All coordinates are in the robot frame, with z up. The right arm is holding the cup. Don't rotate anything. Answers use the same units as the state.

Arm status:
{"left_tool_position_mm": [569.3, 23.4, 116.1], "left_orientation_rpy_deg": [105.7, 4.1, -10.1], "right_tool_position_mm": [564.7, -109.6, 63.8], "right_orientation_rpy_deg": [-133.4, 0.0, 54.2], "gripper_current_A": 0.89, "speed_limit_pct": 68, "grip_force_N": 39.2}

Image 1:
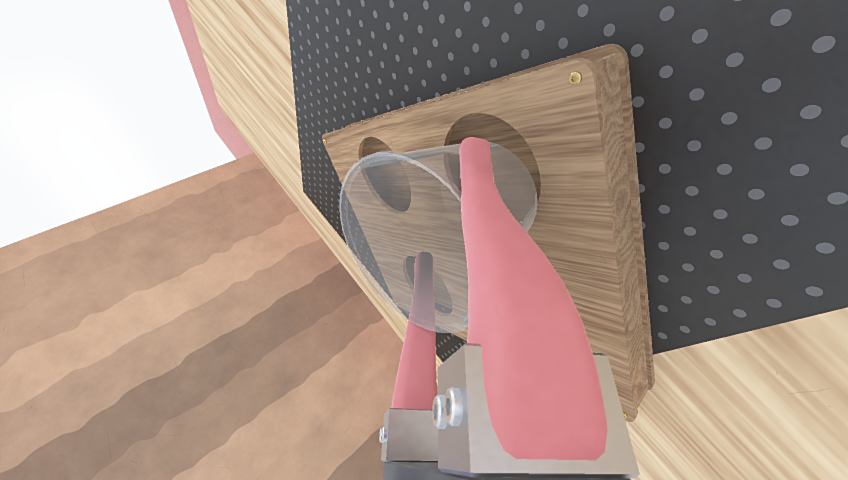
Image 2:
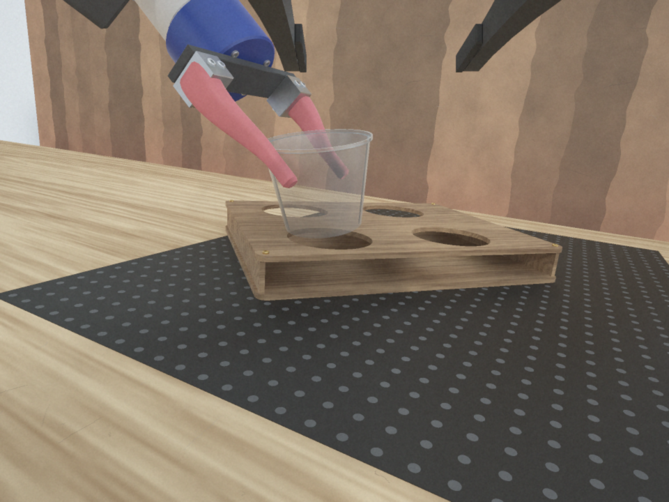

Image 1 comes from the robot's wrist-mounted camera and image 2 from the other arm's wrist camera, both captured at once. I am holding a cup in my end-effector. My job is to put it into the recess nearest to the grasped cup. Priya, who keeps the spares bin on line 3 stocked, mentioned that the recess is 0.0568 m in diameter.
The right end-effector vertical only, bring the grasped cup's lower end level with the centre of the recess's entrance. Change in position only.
[0.0, 0.0, -7.7]
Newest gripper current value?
0.89 A
